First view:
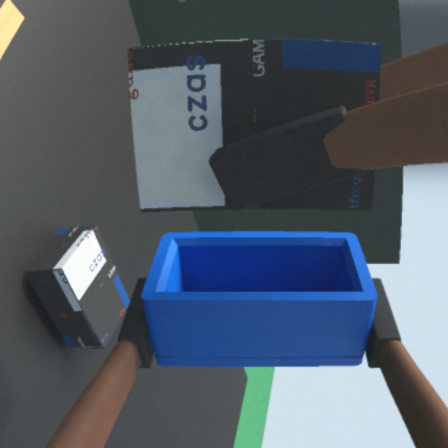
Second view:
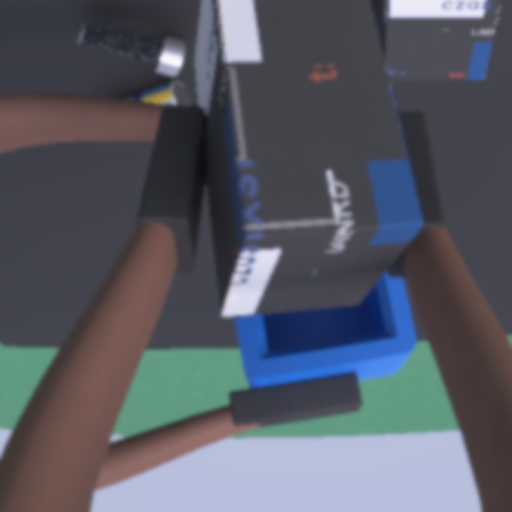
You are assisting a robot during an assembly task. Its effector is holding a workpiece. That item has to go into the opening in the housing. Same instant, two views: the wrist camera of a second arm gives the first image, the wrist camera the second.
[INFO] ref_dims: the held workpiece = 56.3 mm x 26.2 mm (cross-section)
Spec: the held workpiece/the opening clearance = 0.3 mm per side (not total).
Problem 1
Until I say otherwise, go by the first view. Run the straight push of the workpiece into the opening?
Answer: Not yet. Swing the workpiece's back end 10 degrees toward the viewer, pivoting on its leading end. Shift the workpiece 0.1 cm to the right and 0.8 cm away from the viewer. Then guide it straight in.

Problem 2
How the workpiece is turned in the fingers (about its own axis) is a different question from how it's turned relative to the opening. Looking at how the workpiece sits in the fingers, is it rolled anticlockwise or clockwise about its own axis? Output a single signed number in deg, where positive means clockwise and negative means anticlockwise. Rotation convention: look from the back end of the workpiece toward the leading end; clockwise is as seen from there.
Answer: -9
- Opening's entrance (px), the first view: (259, 261)
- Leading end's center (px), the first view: (256, 195)
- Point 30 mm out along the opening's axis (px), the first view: (259, 172)
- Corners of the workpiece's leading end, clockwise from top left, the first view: (164, 186), (352, 185), (371, 211), (140, 212)
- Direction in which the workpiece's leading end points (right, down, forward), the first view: [0.01, 0.86, 0.50]
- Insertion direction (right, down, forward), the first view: [0.00, 0.77, 0.64]
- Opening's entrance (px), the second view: (306, 222)
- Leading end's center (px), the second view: (270, 178)
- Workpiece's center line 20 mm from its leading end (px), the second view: (286, 128)
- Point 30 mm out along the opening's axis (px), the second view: (309, 168)
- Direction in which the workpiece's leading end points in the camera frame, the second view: [-0.18, 0.48, 0.86]
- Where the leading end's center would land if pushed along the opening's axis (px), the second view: (273, 224)
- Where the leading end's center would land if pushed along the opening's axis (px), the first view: (257, 275)

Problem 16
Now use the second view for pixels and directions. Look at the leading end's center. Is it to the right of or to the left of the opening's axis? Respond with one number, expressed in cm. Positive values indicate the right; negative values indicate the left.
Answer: -0.8

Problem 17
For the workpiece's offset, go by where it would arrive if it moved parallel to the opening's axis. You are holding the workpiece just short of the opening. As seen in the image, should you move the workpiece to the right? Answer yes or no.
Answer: Yes
